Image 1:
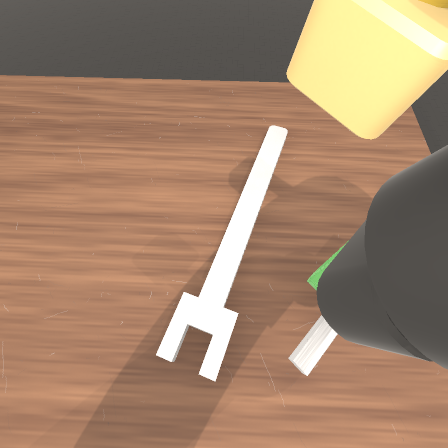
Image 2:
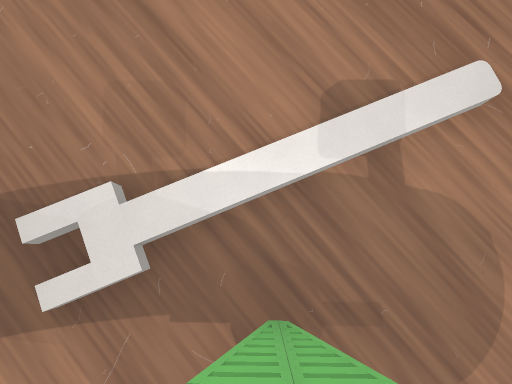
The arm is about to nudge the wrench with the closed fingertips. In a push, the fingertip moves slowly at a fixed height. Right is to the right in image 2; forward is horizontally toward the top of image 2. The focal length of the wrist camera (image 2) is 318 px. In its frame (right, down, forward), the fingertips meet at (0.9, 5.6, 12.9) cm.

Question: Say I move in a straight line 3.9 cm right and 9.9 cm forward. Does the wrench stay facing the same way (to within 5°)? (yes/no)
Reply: no

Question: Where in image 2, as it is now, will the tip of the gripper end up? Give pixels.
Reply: (359, 99)

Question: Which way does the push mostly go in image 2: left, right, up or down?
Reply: up

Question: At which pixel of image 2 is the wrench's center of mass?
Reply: (252, 175)
